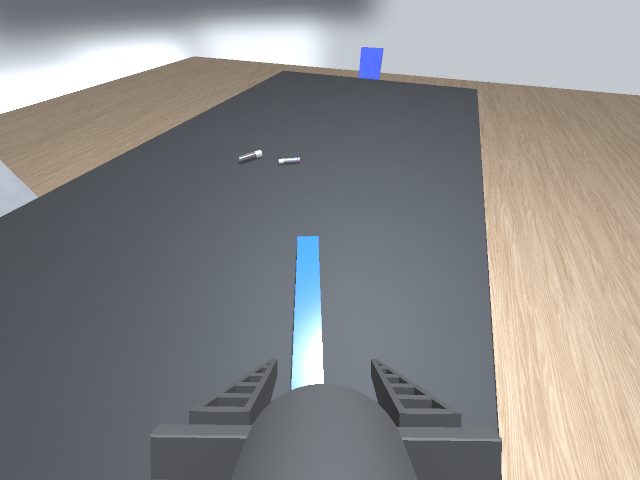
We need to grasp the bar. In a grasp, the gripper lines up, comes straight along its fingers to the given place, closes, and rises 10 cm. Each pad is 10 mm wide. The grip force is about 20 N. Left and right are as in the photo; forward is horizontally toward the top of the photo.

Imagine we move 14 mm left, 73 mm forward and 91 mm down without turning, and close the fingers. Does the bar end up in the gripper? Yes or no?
Yes

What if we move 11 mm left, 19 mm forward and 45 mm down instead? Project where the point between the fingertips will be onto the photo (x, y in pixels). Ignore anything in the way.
(309, 359)

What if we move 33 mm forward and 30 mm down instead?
(323, 333)

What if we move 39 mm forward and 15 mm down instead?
(323, 317)

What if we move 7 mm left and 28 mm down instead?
(314, 380)

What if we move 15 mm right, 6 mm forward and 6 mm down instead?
(348, 360)

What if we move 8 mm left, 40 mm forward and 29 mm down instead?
(313, 325)

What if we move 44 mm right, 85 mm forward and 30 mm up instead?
(382, 232)
